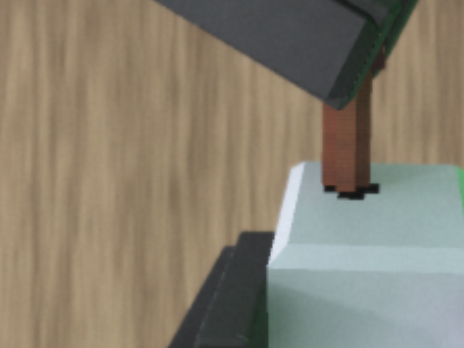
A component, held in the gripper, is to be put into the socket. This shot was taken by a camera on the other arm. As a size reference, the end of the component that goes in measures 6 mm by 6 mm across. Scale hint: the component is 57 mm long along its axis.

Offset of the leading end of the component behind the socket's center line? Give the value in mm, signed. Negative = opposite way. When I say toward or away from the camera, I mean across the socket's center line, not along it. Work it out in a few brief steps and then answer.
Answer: Leading end at (346, 182), socket at (351, 188)
Gap along the axis ≈ 0.2 mm
Pushed straight in, it lands at (346, 184)
Its miss has a component of 3.9 px away from the viewer
Scale that way ≈ 3.18 px/mm
Offset = 3.9 / 3.18 = 1.2 mm
Final answer: 1.2
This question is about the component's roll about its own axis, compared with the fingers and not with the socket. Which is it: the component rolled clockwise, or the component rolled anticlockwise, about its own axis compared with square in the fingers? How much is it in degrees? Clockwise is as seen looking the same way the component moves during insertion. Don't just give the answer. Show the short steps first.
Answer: Across its leading end, its midline runs from (322, 182) to (369, 183)
Square in the fingers, that would run from (323, 179) to (368, 185)
So it's rolled about 17° anticlockwise
Final answer: Anticlockwise, 17°
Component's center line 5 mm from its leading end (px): (346, 145)
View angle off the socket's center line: 66°
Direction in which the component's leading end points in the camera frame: [-0.02, 0.94, 0.35]
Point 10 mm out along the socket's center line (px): (353, 112)
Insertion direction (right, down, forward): [-0.02, 0.93, 0.36]
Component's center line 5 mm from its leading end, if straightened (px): (346, 145)
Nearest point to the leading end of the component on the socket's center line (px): (351, 186)
